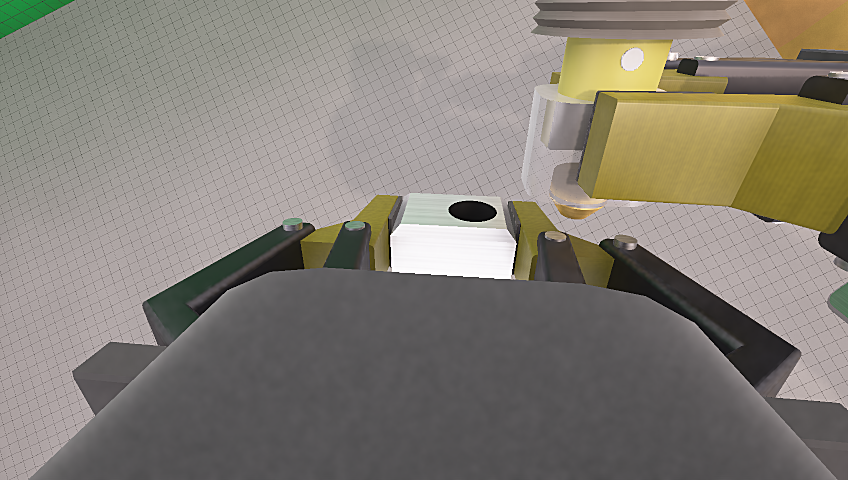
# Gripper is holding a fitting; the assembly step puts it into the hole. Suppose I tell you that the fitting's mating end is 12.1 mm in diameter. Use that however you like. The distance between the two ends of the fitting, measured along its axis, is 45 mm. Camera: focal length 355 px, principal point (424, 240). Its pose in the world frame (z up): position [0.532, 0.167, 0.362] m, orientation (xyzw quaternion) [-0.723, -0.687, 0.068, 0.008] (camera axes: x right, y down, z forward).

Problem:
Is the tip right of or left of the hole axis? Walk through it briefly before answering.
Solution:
Tip at (573, 212), hole at (472, 210)
Gap along the axis ≈ 8.8 mm
Pushed straight in, it lands at (565, 245)
Its miss has a component of 96.4 px right
Scale that way ≈ 3.93 px/mm
Offset = 96.4 / 3.93 = 24.5 mm
Answer: right

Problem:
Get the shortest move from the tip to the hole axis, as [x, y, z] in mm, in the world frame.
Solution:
[-12.3, -20.8, -13.0]

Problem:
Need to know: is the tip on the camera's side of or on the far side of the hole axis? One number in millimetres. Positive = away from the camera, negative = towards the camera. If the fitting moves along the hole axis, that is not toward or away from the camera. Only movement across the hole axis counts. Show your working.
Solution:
Tip at (573, 212), hole at (472, 210)
Gap along the axis ≈ 8.8 mm
Pushed straight in, it lands at (565, 245)
Its miss has a component of 21.7 px towards the camera
Scale that way ≈ 1.78 px/mm
Offset = 21.7 / 1.78 = 12.2 mm
Answer: -12.2

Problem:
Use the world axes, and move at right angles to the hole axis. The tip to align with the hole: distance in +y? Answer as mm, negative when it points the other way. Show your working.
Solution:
Move right ≈ -24.5 mm, along [0.22, 0.97, 0.14]
Move away from the camera ≈ 12.2 mm, along [-0.57, 0.24, -0.79]
y: -24.5 × 0.97 + 12.2 × 0.24 = -20.8 mm
Answer: -20.8

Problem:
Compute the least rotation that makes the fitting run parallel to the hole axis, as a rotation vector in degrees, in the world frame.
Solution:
[-1, -2, 0]

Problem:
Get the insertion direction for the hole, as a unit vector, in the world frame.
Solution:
[0.79, -0.10, -0.60]

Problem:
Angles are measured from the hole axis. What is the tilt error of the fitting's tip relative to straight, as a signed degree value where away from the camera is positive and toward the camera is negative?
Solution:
+3°

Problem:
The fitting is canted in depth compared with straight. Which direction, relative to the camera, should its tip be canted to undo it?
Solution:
Toward the camera

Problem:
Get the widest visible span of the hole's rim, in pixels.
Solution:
49

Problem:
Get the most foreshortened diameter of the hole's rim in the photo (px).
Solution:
21

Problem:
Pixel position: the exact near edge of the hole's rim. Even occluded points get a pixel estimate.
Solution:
(468, 221)

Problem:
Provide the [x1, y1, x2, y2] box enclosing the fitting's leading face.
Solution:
[559, 206, 587, 219]

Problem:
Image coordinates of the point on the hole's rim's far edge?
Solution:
(476, 201)

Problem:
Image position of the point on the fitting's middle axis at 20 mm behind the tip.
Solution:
(596, 123)

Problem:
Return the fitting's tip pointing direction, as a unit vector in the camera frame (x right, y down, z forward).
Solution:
[0.01, 0.83, 0.55]

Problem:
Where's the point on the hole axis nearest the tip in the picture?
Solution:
(474, 181)

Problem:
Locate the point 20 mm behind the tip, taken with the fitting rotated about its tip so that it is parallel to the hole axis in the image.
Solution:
(595, 122)
